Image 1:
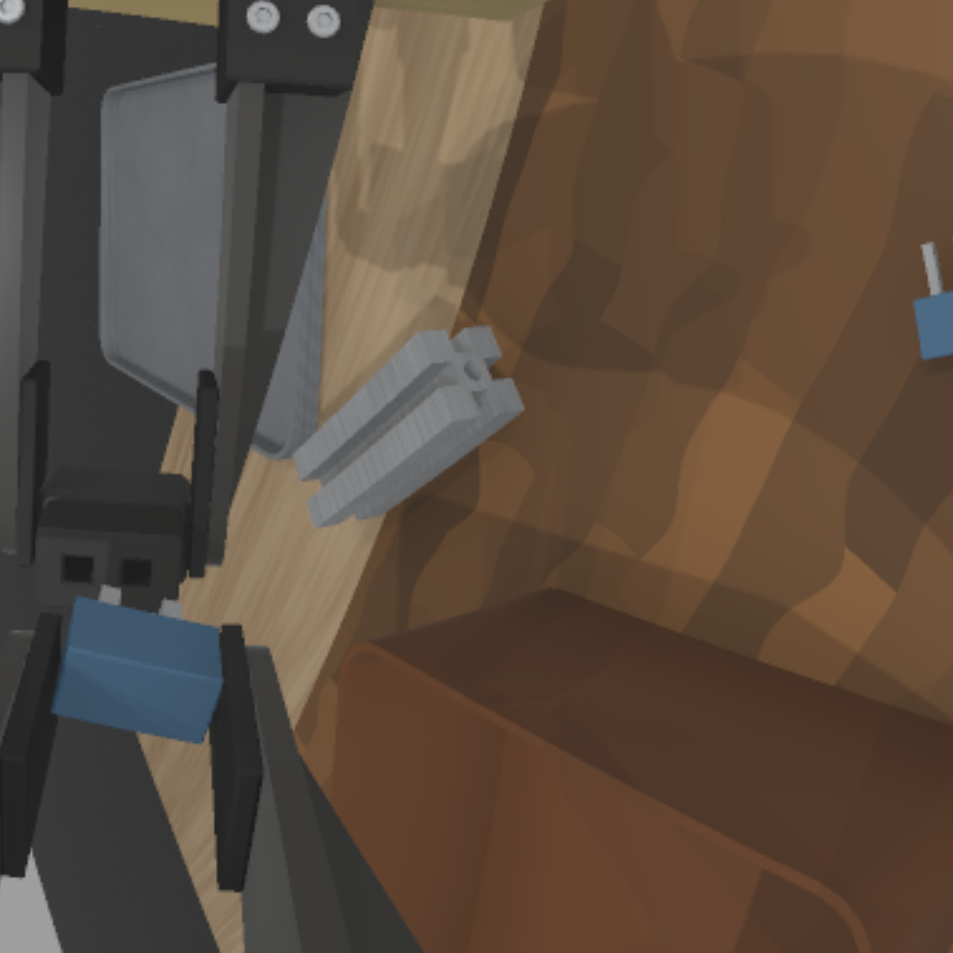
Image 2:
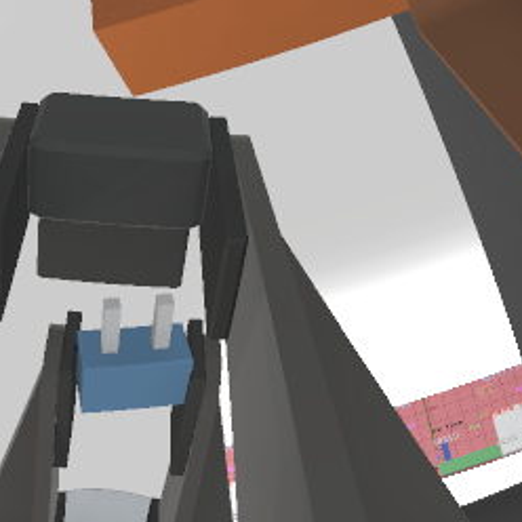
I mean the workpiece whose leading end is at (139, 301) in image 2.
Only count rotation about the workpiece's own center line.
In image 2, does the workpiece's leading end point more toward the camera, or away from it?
toward
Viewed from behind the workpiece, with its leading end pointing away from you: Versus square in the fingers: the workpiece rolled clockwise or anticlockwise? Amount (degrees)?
clockwise, 11°
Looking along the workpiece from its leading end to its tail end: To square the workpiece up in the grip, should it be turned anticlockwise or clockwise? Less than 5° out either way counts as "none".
clockwise
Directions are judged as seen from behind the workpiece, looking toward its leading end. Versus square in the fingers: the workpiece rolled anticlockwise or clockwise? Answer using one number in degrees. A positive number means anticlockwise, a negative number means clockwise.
-11
